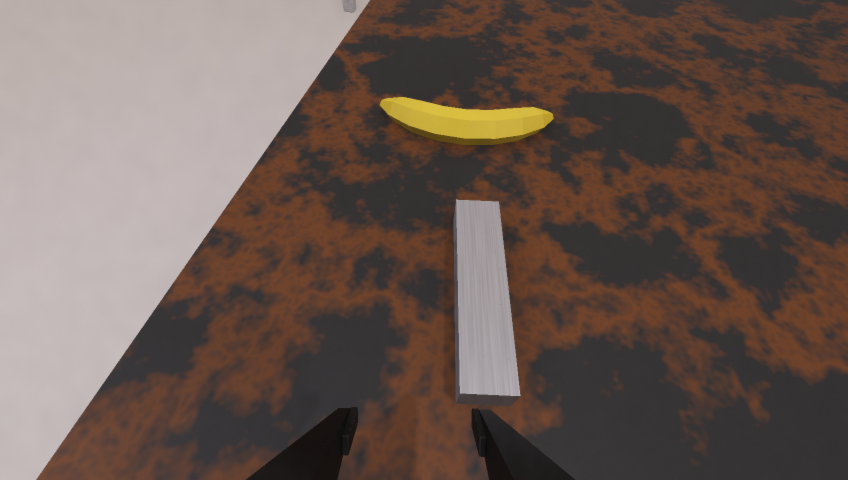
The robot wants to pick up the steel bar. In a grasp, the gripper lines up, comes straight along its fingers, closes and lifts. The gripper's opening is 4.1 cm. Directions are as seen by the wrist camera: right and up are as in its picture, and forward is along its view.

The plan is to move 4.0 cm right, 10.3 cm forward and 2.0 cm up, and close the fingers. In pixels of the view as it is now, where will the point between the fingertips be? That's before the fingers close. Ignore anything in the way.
(480, 307)

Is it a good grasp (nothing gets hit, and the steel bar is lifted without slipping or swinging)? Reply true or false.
true
